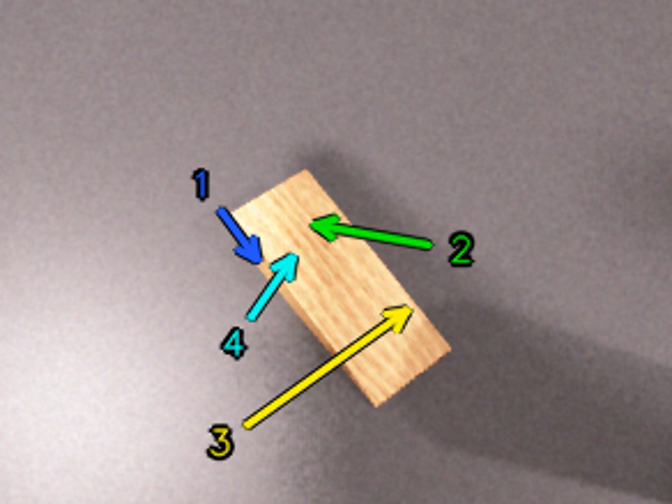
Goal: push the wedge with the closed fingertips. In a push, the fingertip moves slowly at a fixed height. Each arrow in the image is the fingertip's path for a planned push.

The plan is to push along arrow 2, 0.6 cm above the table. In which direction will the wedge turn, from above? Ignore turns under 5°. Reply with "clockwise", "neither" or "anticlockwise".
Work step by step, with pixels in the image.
The push goes from (428, 244) to (315, 224).
In the image, it goes mostly left.
The center of mass is at (320, 264).
The push's line passes above the center of mass.
Pushing left, above the center of mass, turns it counterclockwise.
Answer: anticlockwise
